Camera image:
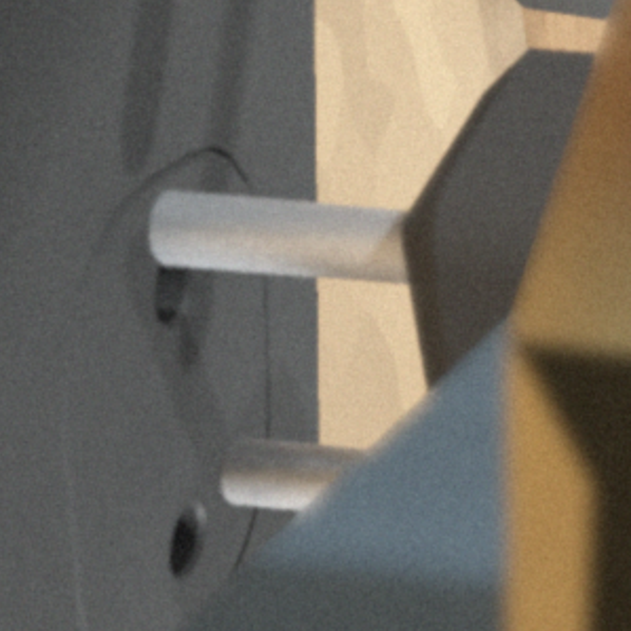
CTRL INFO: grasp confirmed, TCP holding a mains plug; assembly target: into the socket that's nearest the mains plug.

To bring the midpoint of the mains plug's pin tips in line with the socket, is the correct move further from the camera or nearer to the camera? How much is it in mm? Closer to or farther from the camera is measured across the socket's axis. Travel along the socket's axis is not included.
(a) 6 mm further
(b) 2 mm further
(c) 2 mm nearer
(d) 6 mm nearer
a
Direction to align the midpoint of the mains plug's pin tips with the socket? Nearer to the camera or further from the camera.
Further
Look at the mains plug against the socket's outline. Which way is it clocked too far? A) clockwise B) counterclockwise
B
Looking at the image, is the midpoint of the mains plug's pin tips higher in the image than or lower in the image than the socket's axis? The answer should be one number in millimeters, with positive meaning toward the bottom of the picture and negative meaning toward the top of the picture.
-4
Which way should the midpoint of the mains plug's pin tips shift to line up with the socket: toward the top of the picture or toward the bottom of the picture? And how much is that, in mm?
Down, 4 mm
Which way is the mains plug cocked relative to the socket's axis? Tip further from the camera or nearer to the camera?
Further
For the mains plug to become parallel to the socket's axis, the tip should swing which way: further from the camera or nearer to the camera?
Nearer
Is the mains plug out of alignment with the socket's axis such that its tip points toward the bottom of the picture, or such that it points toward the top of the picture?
Down
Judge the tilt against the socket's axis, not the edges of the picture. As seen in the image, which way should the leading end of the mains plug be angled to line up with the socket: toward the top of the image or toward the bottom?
top
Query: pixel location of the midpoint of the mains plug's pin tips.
(197, 355)
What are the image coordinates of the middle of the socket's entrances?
(181, 418)
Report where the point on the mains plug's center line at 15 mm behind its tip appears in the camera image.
(431, 376)
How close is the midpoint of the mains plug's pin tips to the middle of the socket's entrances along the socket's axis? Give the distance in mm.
3 mm
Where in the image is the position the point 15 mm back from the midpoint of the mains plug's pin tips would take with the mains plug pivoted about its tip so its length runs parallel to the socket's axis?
(434, 390)
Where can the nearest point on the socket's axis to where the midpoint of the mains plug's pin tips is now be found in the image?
(225, 425)
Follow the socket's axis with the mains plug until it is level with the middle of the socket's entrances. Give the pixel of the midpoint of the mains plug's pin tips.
(151, 348)
